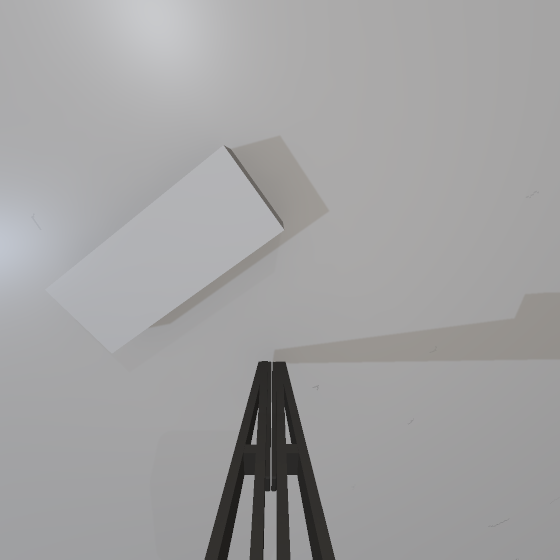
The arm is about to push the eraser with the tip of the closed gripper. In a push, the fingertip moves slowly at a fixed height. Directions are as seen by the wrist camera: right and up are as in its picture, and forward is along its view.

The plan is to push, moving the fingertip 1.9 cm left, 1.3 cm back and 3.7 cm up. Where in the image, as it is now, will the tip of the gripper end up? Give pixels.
(199, 241)

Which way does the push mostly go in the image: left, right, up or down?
up

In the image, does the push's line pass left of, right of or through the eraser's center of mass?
Right of it

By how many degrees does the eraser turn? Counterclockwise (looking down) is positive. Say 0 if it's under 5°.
21
